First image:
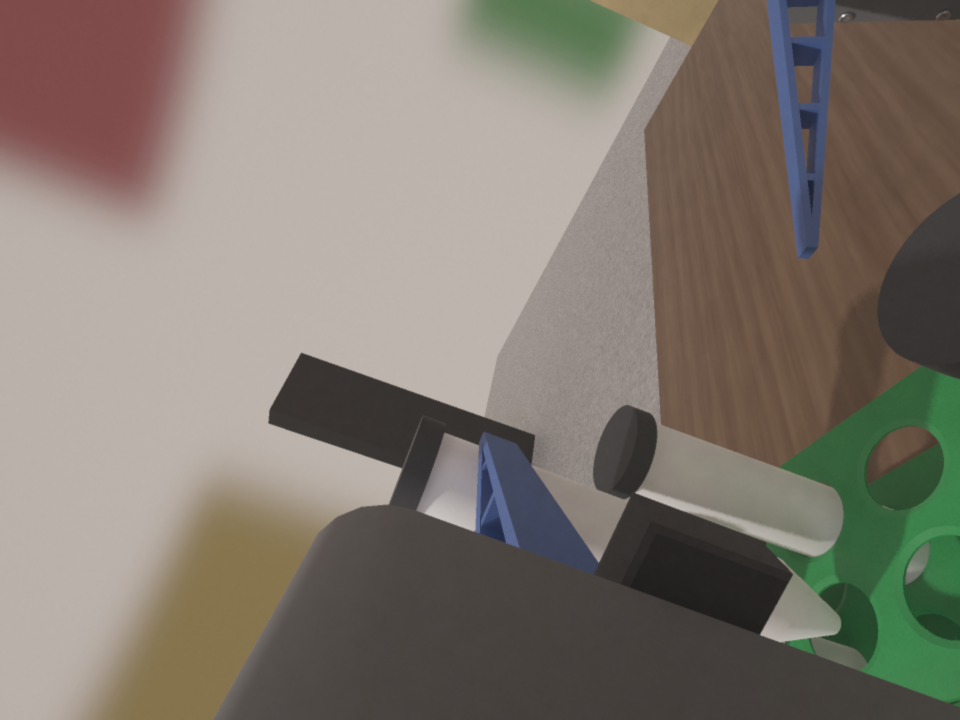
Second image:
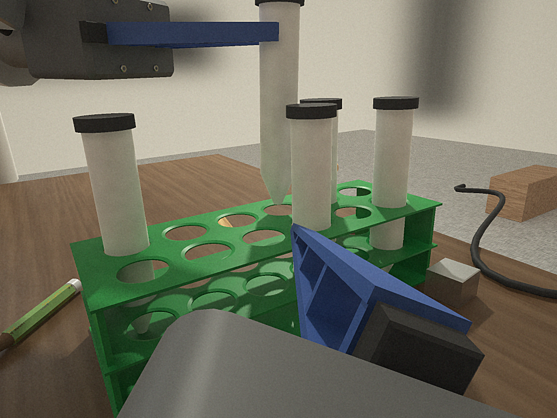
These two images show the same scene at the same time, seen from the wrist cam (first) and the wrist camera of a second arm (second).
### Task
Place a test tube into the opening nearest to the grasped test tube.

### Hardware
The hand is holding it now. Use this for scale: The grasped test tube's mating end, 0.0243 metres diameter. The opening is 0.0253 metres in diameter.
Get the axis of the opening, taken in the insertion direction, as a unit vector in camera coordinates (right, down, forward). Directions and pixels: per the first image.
[0.93, 0.34, 0.12]
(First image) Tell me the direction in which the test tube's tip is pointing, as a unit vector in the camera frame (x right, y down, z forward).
[0.93, 0.36, 0.07]
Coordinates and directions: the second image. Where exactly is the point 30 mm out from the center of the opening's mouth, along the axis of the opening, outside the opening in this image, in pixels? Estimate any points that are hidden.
(279, 166)
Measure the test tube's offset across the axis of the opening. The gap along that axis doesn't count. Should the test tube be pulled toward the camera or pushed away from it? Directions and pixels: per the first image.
pushed
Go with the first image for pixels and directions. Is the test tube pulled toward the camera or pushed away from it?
pulled
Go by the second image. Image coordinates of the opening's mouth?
(281, 208)
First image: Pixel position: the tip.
(832, 623)
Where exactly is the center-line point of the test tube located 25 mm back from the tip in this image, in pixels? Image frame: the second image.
(278, 168)
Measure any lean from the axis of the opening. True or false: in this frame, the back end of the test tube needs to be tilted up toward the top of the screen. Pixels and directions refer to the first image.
False
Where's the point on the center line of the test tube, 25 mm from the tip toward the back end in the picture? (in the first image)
(754, 594)
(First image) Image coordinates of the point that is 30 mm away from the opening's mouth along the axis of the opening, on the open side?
(747, 596)
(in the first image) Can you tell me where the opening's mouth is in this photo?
(838, 626)
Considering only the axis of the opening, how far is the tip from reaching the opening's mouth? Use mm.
4.0 mm
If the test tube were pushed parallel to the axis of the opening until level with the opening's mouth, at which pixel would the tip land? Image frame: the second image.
(277, 208)
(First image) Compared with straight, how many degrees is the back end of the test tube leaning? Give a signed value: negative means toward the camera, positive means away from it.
+2°
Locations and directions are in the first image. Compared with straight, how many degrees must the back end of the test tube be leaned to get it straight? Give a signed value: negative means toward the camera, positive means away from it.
-2°
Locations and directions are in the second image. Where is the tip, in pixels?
(277, 203)
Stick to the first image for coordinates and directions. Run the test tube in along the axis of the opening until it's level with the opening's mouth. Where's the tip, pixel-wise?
(844, 627)
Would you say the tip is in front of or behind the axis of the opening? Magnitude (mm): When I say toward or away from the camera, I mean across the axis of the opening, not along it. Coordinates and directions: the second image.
0.4 mm in front
